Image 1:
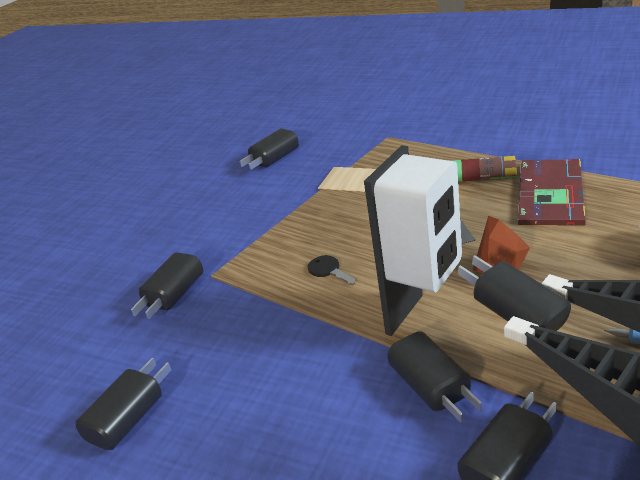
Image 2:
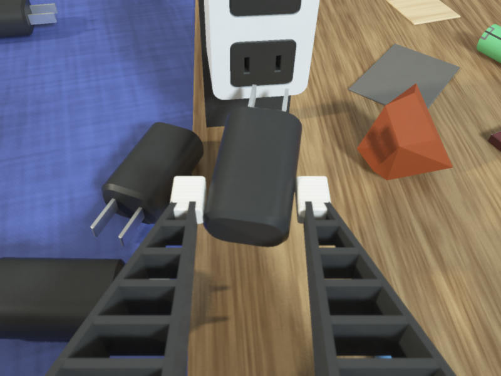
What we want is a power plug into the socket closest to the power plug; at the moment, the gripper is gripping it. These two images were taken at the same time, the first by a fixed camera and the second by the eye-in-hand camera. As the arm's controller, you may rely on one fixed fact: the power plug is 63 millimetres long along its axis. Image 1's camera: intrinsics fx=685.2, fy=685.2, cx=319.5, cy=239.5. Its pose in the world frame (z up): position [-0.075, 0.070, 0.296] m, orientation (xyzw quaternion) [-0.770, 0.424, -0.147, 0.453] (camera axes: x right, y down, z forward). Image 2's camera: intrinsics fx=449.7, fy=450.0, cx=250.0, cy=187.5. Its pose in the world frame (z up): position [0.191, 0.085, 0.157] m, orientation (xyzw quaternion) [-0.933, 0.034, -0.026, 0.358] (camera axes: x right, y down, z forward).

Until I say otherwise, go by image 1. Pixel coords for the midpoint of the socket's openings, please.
[447, 254]
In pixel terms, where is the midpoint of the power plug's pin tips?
[465, 264]
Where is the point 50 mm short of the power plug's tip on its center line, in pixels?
[536, 310]
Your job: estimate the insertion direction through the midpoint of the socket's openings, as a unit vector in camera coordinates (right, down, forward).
[-0.82, -0.20, 0.53]
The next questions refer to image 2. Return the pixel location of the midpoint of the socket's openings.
[262, 64]
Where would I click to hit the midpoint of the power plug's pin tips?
[270, 91]
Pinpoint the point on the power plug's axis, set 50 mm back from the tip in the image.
[250, 199]
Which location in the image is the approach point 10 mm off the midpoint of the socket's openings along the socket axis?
[266, 79]
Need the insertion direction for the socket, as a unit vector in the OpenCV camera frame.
[-0.14, -0.74, 0.66]
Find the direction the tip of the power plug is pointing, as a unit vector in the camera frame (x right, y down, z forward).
[0.16, -0.83, 0.53]
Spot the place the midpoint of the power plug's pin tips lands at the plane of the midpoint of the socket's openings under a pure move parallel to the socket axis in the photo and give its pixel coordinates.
[266, 76]
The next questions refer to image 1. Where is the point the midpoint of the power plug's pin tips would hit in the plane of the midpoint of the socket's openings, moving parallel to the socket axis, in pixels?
[449, 260]
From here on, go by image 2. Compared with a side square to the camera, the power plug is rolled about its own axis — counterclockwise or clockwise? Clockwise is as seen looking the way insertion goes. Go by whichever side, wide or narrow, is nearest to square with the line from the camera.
Counterclockwise
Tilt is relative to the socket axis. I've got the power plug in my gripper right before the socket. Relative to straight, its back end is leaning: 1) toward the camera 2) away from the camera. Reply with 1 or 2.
2
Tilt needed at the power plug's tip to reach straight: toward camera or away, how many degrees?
Away, 4.7°
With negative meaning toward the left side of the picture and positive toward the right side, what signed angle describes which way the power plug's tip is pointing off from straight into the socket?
+19.1°
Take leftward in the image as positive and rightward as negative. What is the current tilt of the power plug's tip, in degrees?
-19.1°
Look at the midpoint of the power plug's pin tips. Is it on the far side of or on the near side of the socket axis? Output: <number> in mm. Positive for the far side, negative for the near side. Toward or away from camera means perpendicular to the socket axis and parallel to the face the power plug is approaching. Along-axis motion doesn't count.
5.7
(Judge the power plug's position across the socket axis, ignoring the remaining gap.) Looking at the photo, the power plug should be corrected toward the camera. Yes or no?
Yes
